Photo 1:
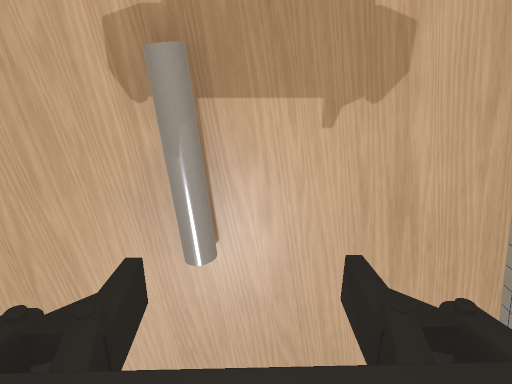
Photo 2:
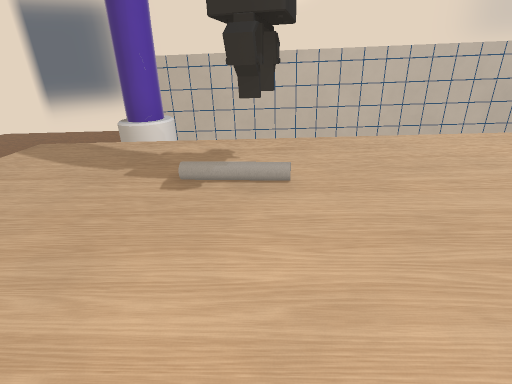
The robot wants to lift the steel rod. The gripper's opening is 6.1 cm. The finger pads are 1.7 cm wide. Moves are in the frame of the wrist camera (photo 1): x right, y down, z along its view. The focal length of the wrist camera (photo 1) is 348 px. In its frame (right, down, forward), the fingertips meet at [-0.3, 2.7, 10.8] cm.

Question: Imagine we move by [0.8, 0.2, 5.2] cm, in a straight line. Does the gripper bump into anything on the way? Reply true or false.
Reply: false
